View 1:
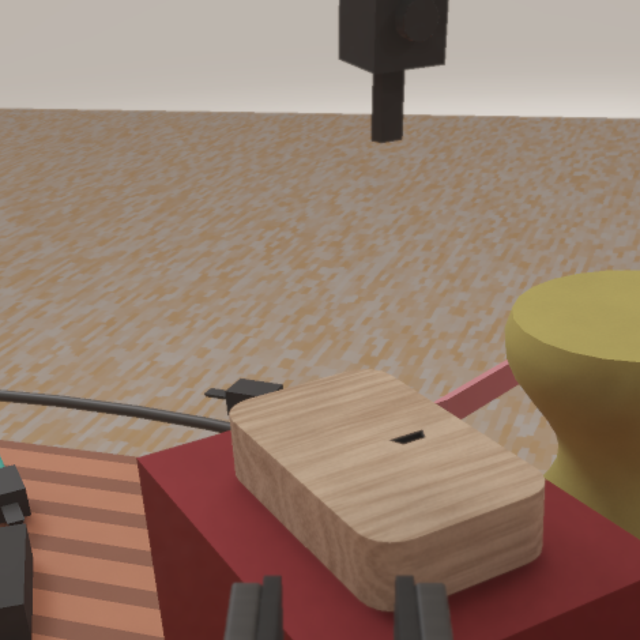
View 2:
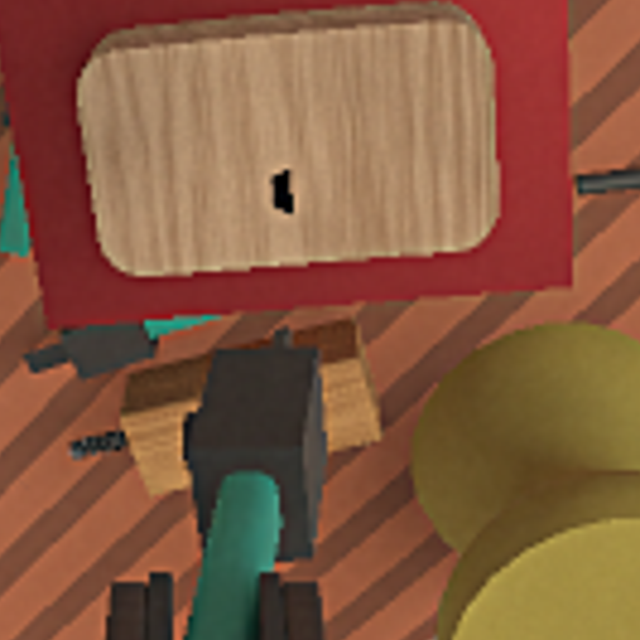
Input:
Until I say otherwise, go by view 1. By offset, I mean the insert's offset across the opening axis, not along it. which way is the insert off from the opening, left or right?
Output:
left
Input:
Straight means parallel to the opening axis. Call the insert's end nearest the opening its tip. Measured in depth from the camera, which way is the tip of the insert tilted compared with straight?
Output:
Away from the camera
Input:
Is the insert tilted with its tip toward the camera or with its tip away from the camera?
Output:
It's tilted 4° with its tip away from the camera.
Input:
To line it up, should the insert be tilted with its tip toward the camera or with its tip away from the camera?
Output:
Tilt it 4° with its tip toward the camera.
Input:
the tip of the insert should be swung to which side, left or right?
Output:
right
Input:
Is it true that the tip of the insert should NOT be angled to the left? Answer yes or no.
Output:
yes
